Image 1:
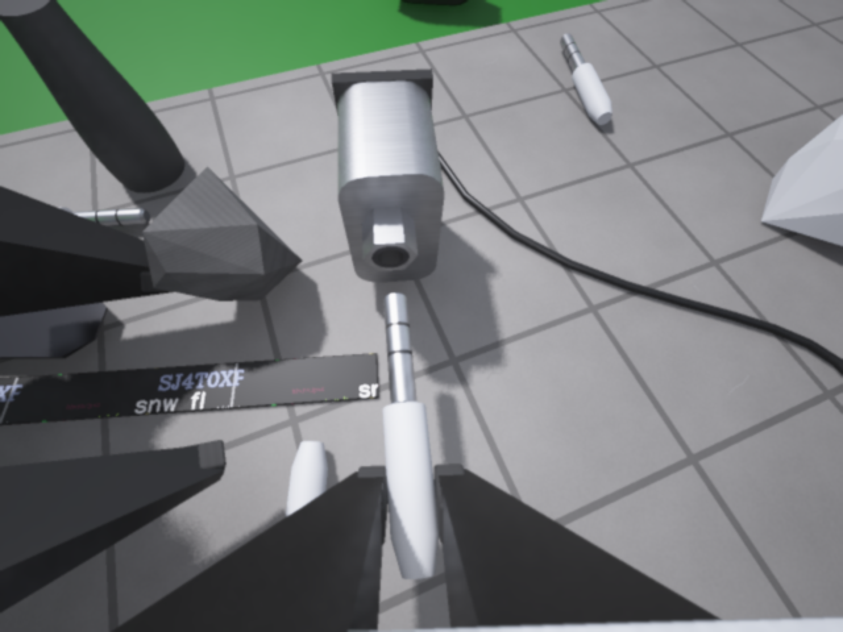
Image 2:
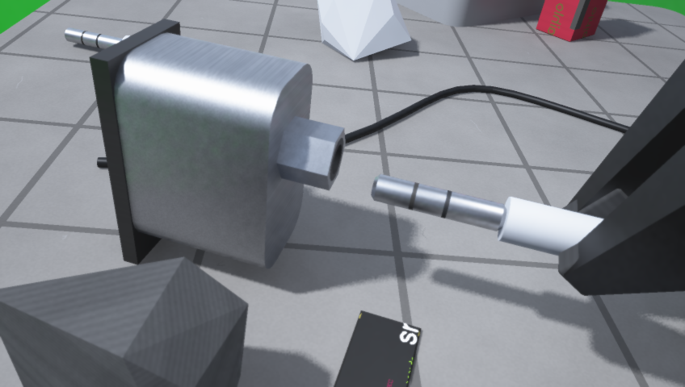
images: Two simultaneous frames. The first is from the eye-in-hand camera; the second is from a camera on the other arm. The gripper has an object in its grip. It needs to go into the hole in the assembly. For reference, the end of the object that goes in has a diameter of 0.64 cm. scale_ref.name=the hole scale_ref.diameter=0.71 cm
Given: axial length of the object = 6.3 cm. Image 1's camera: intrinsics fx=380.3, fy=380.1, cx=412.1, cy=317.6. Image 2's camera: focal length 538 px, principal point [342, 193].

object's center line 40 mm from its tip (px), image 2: [549, 229]
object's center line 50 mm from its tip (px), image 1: [412, 501]
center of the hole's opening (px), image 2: [336, 159]
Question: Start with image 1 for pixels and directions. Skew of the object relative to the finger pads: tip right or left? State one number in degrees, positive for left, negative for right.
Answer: 4
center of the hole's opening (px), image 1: [390, 257]
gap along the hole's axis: 9 mm
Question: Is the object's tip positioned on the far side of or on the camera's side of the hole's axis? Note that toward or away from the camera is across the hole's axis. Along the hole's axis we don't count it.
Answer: far side
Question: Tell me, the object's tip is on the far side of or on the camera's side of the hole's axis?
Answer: far side
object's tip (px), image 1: [394, 296]
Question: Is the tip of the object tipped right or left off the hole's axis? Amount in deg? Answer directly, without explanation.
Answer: left, 1°
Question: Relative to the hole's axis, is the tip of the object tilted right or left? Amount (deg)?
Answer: left, 1°
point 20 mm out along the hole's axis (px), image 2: [422, 180]
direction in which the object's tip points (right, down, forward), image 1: [-0.09, -0.90, 0.43]
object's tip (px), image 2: [373, 186]
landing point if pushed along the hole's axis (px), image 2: [335, 176]
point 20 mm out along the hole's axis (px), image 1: [395, 325]
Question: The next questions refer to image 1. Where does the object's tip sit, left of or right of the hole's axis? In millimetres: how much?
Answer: 0 mm
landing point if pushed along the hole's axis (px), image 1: [392, 267]
